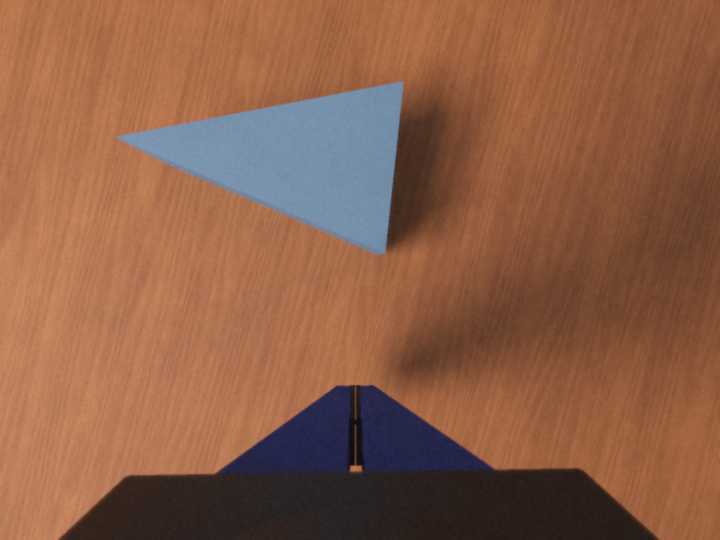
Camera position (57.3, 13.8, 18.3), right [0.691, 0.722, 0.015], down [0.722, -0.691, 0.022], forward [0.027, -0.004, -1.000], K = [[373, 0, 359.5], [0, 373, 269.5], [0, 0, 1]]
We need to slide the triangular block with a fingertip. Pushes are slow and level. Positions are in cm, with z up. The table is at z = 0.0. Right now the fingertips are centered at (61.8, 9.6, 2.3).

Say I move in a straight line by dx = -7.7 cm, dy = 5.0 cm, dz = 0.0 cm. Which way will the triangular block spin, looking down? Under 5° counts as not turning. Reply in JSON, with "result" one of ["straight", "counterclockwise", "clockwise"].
{"result": "counterclockwise"}
